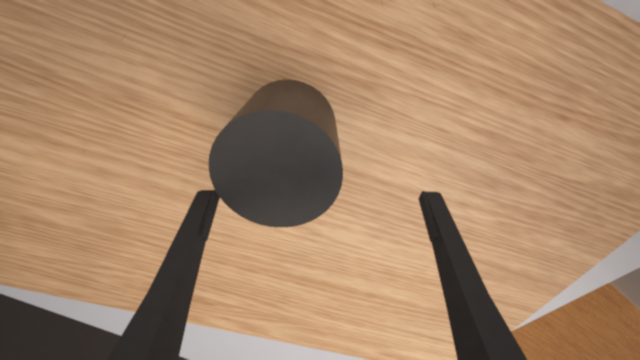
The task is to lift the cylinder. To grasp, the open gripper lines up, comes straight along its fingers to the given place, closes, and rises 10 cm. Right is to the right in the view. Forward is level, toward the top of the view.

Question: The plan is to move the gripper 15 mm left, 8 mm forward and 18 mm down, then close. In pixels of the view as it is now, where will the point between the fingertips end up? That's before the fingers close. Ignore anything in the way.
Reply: [289, 160]

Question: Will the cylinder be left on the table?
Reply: No

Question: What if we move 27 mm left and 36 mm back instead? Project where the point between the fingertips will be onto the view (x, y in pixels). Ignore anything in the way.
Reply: [267, 250]

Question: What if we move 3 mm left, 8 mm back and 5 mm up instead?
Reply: [312, 214]
